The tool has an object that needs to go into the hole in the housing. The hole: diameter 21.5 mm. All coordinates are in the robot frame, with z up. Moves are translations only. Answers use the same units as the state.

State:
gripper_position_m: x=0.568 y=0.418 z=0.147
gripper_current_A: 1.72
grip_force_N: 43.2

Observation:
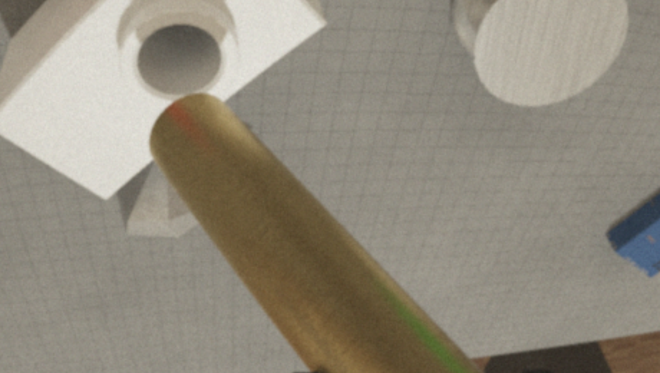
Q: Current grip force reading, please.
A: 43.2 N
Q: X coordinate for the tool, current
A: 0.568
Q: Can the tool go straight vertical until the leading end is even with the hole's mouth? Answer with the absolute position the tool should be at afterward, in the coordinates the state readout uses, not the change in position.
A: x=0.568 y=0.418 z=0.128
